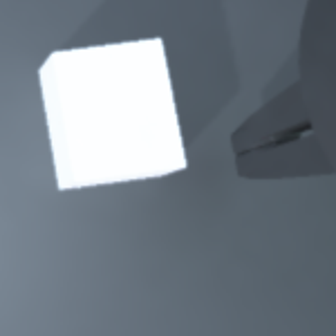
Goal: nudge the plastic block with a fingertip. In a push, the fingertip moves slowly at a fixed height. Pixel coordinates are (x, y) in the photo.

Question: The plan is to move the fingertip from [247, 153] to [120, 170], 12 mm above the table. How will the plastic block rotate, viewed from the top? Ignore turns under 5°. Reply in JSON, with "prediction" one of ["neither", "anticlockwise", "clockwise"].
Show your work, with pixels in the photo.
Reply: In the photo, it goes mostly left.
The center of mass is at [108, 116].
The push's line passes below the center of mass.
Pushing left, below the center of mass, turns it clockwise.
Answer: {"prediction": "clockwise"}
